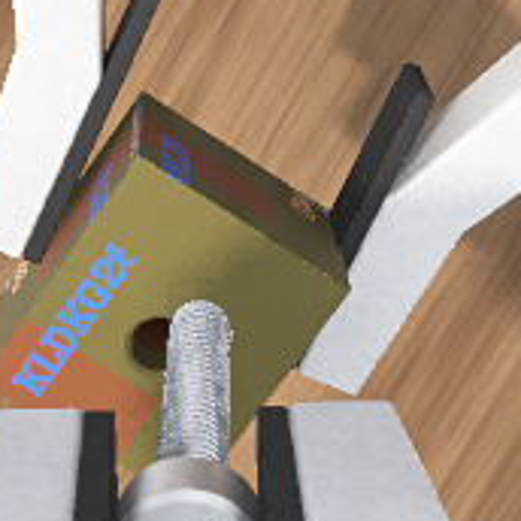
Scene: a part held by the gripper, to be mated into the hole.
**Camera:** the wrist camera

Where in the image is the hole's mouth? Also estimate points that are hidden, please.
(158, 346)
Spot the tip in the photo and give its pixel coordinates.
(200, 327)
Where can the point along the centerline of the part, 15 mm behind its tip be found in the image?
(195, 415)
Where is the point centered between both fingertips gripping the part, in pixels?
(187, 477)
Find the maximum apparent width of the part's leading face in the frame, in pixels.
59
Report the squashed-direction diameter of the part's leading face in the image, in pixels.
54
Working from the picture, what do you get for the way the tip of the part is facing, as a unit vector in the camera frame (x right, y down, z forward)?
[0.04, -0.25, 0.97]
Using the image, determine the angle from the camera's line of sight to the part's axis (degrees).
25
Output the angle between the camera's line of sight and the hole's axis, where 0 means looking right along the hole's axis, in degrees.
26
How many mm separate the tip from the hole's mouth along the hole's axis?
25.5 mm
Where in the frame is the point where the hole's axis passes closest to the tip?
(157, 482)
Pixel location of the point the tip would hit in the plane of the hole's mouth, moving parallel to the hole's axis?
(195, 213)
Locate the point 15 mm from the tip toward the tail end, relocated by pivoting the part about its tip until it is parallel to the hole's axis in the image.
(205, 416)
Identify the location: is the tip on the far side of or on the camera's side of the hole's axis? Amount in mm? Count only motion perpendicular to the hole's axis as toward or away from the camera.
14.0 mm to the camera's side
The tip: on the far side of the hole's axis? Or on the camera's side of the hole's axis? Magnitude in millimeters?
14.0 mm to the camera's side
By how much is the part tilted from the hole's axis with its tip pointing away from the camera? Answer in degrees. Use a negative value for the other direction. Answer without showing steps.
0
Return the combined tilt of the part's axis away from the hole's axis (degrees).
3
